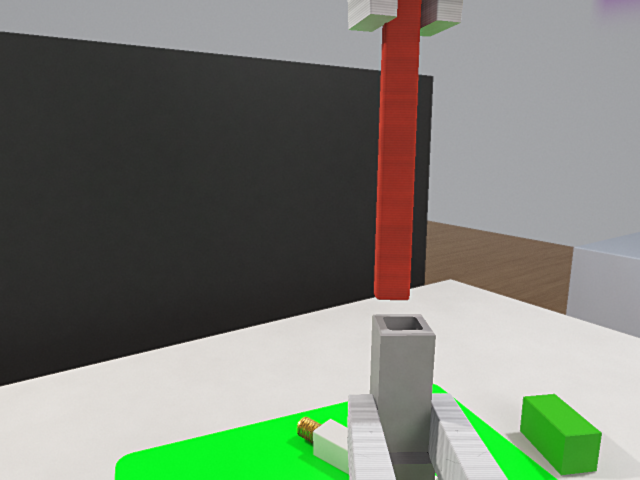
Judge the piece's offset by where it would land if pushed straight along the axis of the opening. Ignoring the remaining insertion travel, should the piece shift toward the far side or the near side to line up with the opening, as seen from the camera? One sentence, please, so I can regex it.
It should shift toward the near side.

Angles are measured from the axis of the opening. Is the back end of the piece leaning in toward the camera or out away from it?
away

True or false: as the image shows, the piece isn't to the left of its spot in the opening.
False

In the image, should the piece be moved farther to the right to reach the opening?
Yes

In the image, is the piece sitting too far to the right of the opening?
No
